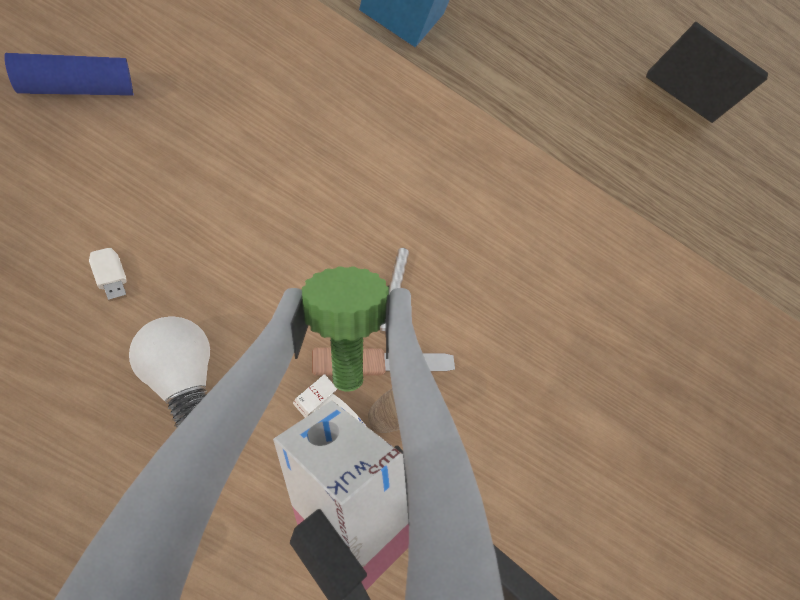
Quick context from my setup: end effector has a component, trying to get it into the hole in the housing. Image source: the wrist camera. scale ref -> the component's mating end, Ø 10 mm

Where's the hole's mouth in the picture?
(323, 433)
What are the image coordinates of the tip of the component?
(348, 381)
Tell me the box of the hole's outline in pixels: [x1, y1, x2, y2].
[306, 421, 339, 445]
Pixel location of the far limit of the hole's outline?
(321, 421)
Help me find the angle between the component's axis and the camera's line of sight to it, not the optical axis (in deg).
45.7°
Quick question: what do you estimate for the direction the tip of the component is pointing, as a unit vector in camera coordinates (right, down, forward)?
[-0.04, 0.82, 0.57]
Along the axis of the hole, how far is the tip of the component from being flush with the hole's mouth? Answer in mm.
14 mm
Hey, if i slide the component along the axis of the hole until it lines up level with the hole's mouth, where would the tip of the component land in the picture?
(352, 412)
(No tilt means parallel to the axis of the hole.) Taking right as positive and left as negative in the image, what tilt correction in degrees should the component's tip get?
4.8°
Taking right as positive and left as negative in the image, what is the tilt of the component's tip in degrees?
-4.8°
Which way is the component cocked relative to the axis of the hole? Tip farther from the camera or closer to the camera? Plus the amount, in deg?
Farther, 4.8°
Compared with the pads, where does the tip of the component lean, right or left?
Left
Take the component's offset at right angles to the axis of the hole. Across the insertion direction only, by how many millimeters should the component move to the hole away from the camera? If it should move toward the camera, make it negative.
-7 mm
